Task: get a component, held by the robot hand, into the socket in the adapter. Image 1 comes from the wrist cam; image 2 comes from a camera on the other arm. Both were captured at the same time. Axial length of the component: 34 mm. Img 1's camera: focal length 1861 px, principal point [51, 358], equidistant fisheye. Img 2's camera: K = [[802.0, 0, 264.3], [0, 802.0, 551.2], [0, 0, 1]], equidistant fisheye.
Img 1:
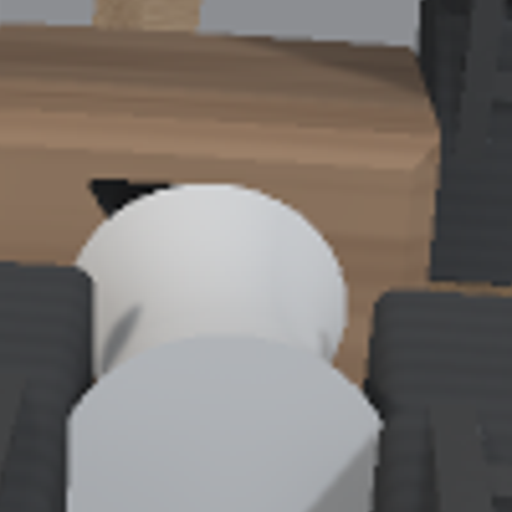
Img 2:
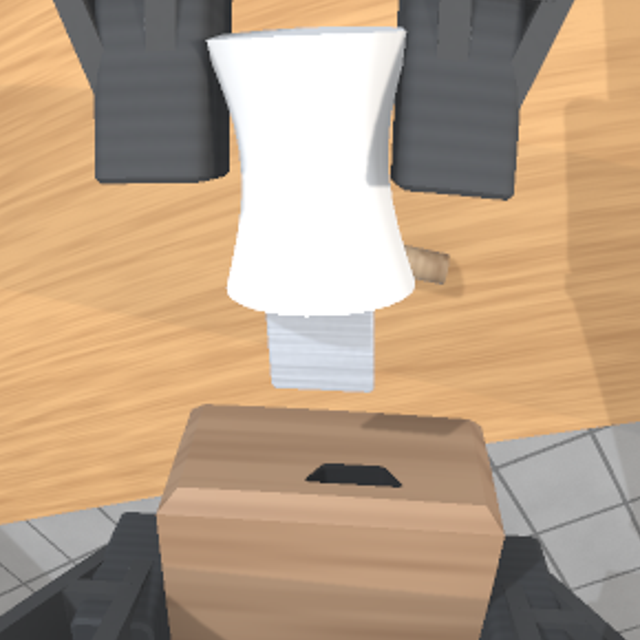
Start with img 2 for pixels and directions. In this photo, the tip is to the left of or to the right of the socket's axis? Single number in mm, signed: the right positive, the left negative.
-3.6
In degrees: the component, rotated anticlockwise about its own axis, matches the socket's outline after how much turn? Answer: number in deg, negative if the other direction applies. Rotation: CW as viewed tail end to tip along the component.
7
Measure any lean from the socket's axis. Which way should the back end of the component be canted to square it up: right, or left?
It should be canted right.
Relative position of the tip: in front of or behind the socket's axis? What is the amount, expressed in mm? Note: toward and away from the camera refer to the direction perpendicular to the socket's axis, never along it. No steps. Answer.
In front, 1.1 mm
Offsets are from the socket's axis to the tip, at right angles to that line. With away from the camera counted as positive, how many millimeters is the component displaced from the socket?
-1.1 mm
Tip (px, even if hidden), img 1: [201, 248]
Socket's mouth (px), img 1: [157, 206]
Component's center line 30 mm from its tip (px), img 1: [221, 444]
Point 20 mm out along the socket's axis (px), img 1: [140, 302]
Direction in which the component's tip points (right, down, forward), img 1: [0.04, -0.40, 0.91]
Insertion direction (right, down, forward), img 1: [0.11, -0.39, 0.92]
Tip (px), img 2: [324, 382]
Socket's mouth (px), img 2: [354, 474]
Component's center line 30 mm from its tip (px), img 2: [309, 79]
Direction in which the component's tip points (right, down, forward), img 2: [0.07, 0.77, 0.63]
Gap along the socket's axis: 11.9 mm
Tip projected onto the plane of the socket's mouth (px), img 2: [320, 478]
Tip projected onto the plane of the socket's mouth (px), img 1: [206, 196]
